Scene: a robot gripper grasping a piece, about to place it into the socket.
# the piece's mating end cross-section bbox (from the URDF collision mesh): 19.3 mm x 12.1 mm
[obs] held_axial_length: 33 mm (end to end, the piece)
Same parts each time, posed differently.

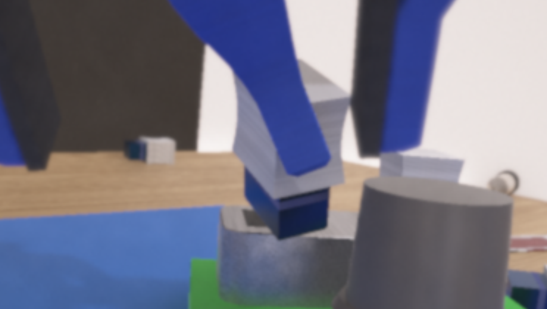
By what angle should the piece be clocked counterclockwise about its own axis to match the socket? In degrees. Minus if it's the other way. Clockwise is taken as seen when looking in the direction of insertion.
-19
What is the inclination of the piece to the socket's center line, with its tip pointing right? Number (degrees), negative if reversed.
+3
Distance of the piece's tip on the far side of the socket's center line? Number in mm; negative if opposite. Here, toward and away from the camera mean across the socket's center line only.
-18.3
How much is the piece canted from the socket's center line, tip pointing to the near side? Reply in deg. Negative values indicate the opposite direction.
-22

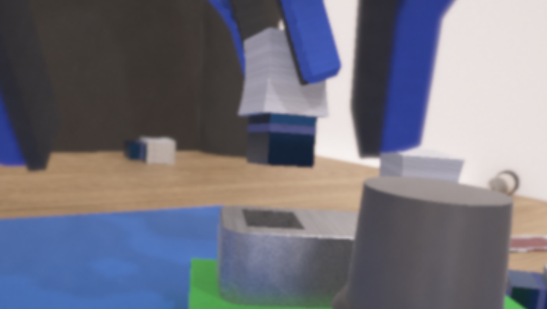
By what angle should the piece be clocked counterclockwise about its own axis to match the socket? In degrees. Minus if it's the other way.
-11
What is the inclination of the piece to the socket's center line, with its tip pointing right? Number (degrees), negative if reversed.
+1
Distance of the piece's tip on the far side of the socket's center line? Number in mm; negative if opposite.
+0.3
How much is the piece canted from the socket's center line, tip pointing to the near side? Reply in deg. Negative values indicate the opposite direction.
+6

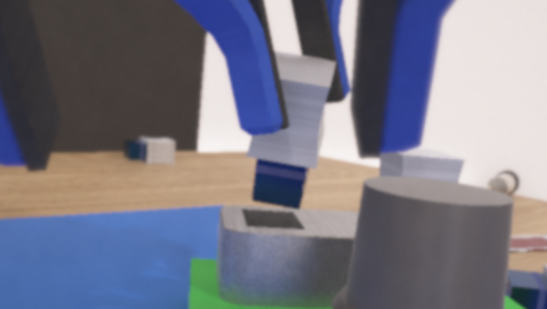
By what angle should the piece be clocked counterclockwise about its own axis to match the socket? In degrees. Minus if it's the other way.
+13
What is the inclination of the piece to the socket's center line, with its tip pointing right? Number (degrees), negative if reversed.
-3
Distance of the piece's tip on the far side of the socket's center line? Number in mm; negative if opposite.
+0.4
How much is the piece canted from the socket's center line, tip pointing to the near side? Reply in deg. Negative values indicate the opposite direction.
-17

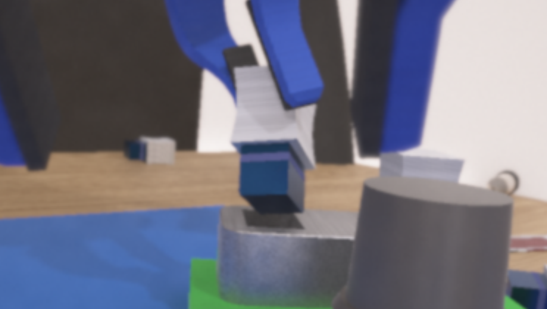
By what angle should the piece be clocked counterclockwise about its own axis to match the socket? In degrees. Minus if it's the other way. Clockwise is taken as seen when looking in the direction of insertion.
+22
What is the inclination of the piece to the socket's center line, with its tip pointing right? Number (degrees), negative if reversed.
+2
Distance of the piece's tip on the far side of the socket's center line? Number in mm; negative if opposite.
-5.8
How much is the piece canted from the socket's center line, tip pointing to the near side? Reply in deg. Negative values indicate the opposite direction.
+26
